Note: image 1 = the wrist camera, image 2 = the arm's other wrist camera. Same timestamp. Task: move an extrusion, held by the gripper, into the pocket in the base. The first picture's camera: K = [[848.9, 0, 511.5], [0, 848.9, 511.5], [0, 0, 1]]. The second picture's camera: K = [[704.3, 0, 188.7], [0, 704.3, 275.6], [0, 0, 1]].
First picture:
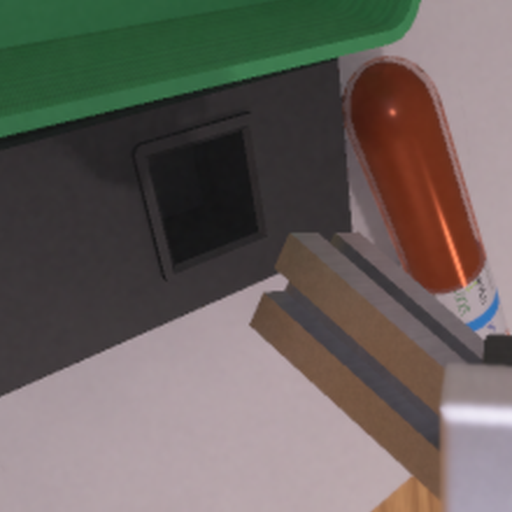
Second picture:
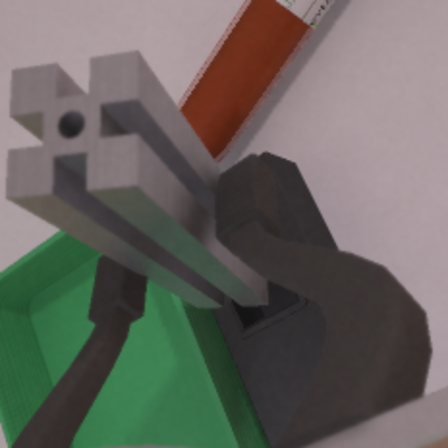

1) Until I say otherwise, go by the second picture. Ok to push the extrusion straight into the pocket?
Not yet. Tilt the extrusion's rear end 10° toward the bottom of the picture and 16° away from the viewer, pivoting on its tip. Twist it 22° anticlockwise, as seen from its rear end. Shift the extrusion 4 mm toward the bottom of the picture and 6 mm away from the viewer. Then guide it straight in.
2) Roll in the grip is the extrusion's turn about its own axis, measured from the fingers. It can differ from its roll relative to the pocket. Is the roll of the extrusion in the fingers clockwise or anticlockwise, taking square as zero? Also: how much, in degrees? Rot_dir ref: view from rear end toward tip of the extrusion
22° clockwise
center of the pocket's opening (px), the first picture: (211, 199)
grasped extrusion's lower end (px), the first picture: (305, 277)
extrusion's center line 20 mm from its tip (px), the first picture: (379, 343)
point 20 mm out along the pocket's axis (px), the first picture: (278, 232)
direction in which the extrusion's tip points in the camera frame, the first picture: [-0.73, -0.66, 0.17]
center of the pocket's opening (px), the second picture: (255, 285)
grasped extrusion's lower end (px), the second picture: (232, 272)
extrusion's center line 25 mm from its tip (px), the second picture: (211, 252)
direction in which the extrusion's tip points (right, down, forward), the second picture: [0.27, 0.19, 0.94]
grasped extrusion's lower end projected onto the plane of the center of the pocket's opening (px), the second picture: (272, 274)
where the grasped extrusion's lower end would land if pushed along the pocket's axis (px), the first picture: (218, 233)
